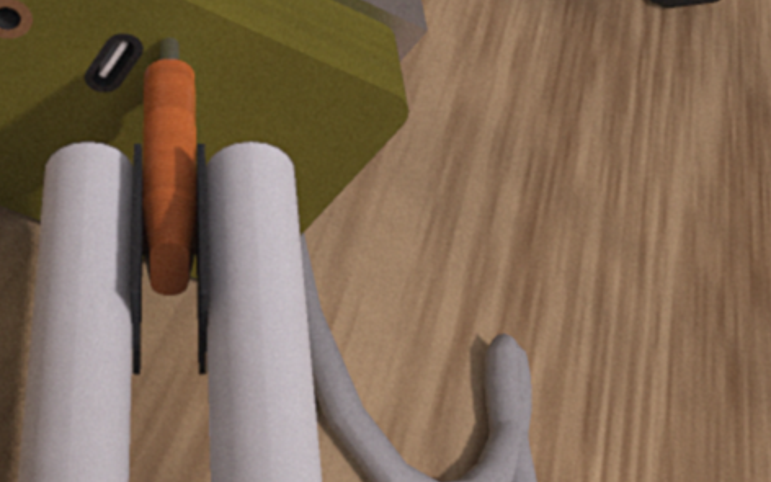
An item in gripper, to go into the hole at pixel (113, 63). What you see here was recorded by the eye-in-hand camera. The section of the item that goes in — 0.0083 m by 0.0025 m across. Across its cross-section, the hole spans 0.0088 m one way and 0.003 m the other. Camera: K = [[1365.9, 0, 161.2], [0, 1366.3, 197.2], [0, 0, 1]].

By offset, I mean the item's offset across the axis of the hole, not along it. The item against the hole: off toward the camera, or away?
toward the camera
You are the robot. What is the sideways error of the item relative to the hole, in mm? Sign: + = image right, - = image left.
+7.4 mm
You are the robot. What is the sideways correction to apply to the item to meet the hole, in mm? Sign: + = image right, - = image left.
-7.4 mm
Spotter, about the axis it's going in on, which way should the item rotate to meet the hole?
Clockwise
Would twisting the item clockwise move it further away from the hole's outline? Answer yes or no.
No
